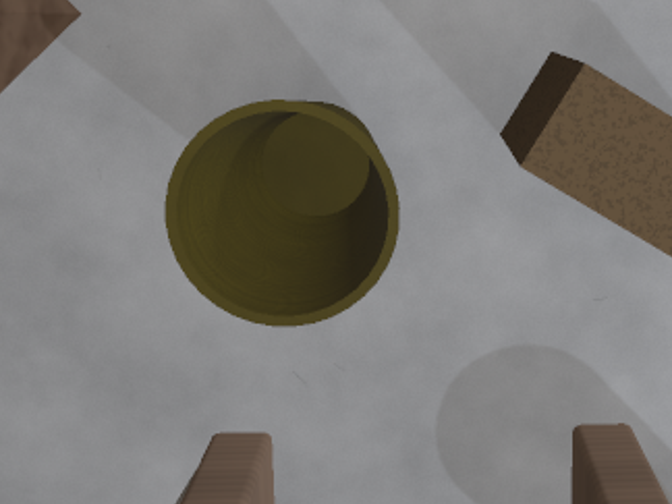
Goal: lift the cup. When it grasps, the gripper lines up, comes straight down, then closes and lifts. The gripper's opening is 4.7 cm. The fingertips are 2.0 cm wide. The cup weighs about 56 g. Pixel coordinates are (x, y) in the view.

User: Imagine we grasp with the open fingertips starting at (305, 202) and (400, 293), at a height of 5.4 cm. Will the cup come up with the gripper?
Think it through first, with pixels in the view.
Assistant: Way in: clear.
The fingers overlap it by 3.0 cm from their tips.
Width at the pads: 0.7 cm
Once gripped, the pads press on it about 15° from head-on.
Weight: about 56 g
Center of mass: (303, 183), 3.2 cm horizontally from the middle of where it's gripped
The pads can hold that.
Answer: Yes
